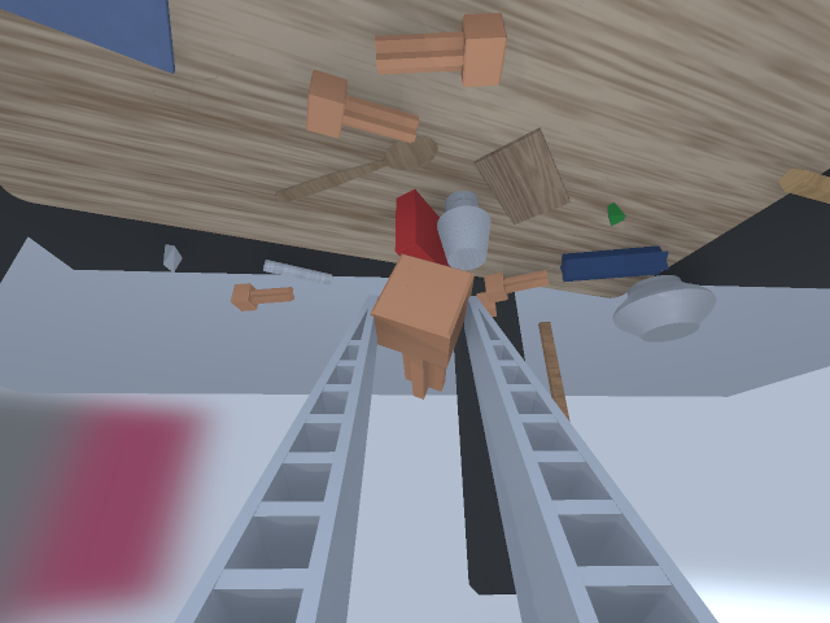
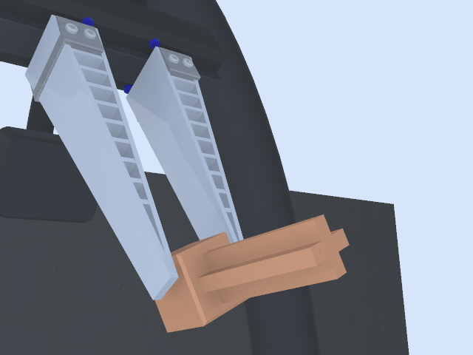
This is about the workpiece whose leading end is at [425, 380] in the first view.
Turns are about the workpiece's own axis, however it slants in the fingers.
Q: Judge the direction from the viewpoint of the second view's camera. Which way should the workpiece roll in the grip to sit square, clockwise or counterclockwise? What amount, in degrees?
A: clockwise, 21°

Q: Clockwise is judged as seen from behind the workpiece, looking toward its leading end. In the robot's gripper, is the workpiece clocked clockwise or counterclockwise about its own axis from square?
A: clockwise

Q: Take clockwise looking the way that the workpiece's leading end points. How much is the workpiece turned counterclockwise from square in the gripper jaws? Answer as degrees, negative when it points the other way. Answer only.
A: -21

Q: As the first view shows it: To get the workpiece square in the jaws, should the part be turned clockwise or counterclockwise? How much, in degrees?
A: counterclockwise, 21°
